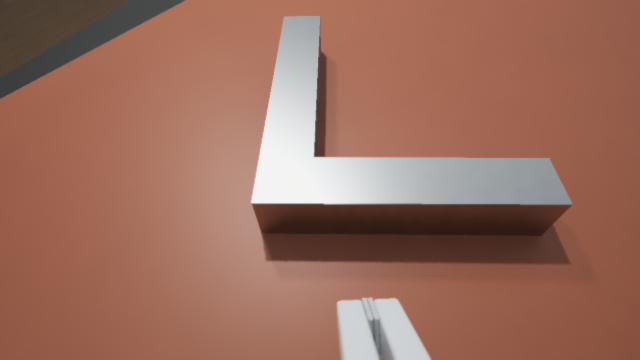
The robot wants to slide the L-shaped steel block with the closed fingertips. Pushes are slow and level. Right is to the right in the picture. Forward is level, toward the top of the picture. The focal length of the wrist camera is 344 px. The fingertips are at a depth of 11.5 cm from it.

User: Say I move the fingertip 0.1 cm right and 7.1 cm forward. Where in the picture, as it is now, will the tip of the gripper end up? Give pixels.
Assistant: [356, 154]

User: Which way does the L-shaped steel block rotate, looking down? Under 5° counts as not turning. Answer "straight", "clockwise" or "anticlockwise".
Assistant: straight
